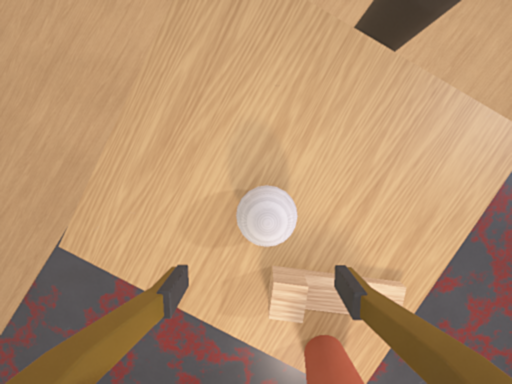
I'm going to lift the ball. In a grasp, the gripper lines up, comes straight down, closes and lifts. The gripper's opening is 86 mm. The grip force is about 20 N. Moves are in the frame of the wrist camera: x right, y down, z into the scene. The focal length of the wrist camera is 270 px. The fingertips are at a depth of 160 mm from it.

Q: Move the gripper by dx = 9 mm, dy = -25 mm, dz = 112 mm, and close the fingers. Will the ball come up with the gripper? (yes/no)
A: yes
